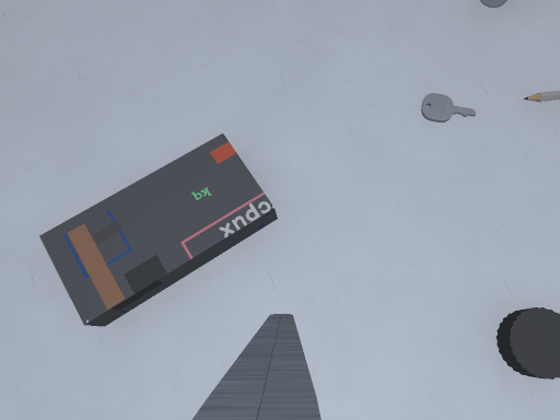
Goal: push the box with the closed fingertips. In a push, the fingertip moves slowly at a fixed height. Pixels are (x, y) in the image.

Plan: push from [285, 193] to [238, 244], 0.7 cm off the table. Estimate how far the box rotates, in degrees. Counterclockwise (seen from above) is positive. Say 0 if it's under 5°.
-23
